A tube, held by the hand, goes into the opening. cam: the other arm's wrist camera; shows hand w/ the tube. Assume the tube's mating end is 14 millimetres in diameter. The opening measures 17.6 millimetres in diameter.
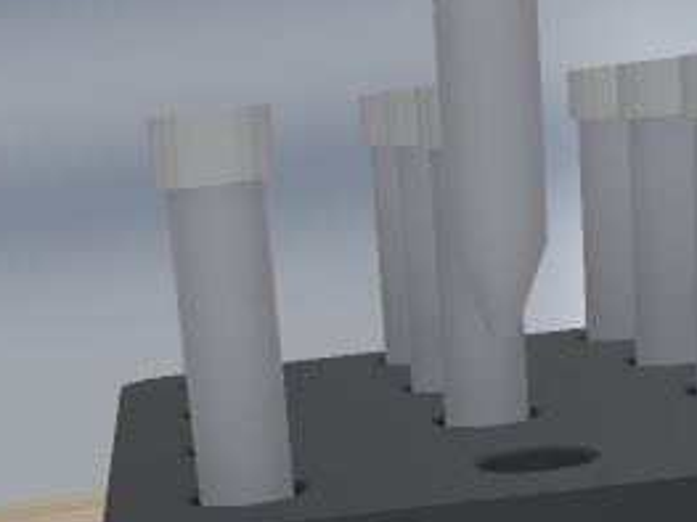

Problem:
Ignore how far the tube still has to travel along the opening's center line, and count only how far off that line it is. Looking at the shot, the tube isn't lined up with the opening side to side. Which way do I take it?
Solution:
Right

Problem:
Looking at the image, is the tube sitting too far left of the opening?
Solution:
Yes

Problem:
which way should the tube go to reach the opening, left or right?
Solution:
right

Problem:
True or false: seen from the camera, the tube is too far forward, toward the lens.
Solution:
True

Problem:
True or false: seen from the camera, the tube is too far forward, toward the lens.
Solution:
True
